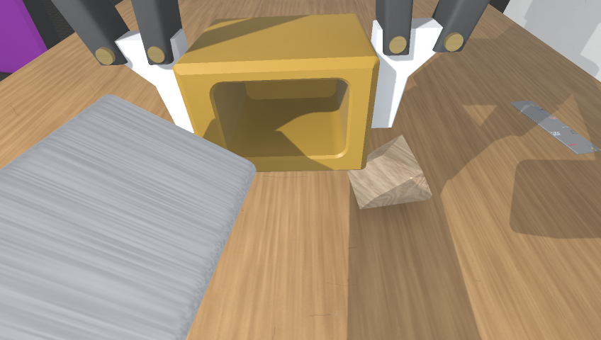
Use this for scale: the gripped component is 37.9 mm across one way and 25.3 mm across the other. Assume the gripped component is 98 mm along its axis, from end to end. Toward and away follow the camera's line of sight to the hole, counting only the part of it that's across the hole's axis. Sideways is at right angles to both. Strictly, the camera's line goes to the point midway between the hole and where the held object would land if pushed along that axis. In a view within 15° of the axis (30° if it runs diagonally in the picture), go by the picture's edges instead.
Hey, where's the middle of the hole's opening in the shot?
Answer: (283, 123)
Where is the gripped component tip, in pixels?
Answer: (175, 164)
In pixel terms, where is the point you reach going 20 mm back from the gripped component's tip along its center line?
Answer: (129, 225)
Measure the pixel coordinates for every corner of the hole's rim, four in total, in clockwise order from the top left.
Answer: (209, 85), (350, 79), (345, 156), (228, 159)
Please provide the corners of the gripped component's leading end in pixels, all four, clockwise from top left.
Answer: (102, 88), (260, 165), (229, 218), (101, 162)
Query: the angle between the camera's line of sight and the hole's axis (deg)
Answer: 32.4
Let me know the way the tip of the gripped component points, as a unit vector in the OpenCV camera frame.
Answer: [0.17, -0.66, 0.74]
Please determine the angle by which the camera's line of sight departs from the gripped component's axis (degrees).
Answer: 51.4
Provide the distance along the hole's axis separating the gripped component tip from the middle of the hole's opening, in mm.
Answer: 19
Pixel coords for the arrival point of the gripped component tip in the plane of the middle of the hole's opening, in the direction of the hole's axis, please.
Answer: (197, 123)
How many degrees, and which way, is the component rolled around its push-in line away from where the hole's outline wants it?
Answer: 29.7° clockwise.
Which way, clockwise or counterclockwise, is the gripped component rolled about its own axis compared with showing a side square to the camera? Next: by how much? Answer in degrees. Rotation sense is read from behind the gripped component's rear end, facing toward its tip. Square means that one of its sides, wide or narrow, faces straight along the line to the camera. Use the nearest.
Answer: 13.0° counterclockwise
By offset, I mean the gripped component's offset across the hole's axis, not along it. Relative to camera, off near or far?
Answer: Far
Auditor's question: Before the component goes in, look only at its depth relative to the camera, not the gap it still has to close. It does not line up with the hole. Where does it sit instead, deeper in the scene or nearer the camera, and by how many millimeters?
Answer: Deeper in the scene, 10 mm
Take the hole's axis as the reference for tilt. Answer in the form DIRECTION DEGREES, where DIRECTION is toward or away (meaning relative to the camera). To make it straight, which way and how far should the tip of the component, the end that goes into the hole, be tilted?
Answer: away 3.8
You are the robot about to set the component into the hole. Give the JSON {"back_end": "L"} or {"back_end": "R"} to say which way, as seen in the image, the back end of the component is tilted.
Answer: {"back_end": "L"}
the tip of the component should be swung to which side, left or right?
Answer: left
